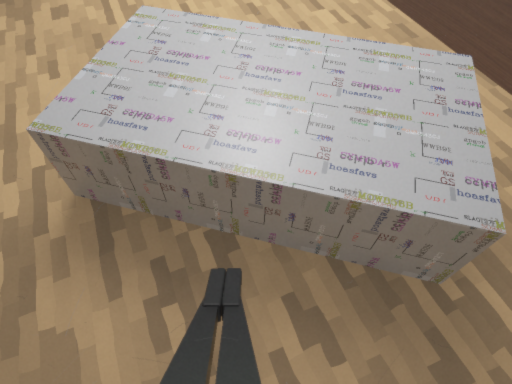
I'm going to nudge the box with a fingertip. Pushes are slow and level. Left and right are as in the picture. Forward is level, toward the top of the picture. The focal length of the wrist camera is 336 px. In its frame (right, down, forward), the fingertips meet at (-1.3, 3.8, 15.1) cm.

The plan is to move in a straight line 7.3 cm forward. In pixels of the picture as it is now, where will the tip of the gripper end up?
(232, 154)

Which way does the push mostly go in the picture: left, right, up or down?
up

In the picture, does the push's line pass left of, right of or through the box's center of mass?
Left of it

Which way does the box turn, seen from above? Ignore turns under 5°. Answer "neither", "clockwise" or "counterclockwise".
clockwise

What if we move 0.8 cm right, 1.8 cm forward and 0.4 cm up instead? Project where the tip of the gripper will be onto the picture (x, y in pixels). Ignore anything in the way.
(245, 236)

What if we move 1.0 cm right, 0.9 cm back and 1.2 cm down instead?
(247, 303)
